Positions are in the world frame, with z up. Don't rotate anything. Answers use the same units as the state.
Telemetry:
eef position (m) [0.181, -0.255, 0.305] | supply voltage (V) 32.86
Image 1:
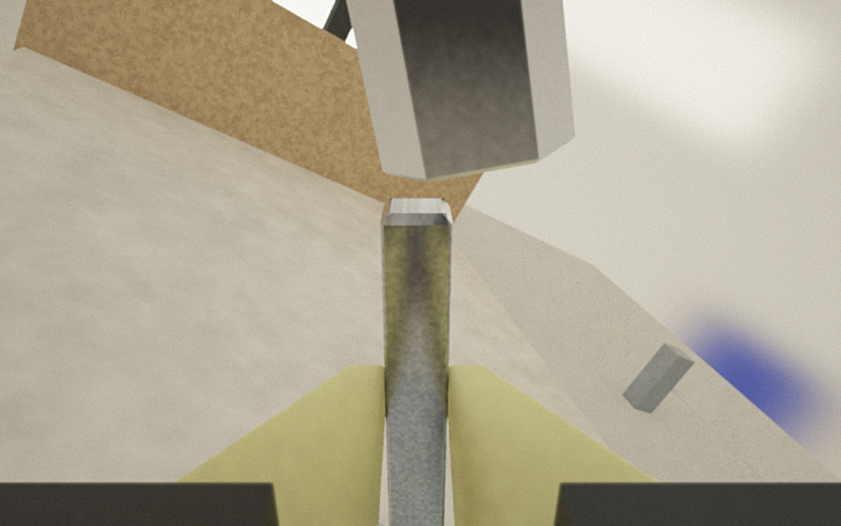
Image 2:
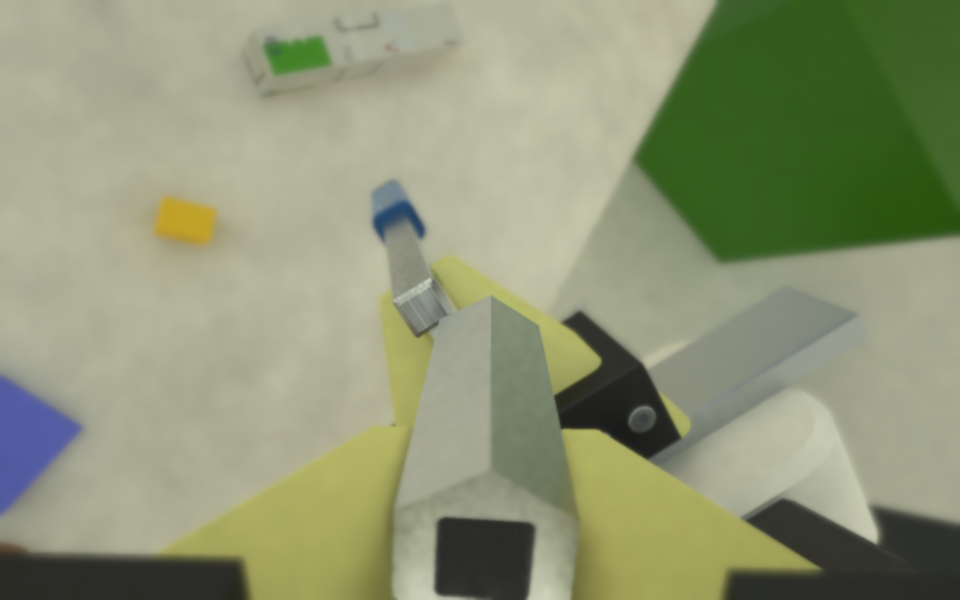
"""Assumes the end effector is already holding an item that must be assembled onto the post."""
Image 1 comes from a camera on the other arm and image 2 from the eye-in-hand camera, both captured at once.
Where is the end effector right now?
[0.181, -0.255, 0.305]
